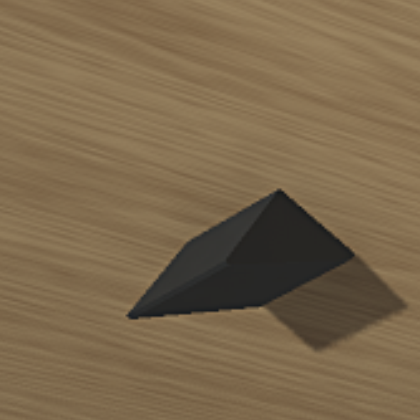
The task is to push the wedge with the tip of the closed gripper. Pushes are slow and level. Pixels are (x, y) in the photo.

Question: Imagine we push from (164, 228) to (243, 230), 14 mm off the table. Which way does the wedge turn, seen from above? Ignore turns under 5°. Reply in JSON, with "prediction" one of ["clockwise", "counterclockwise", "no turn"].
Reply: {"prediction": "clockwise"}
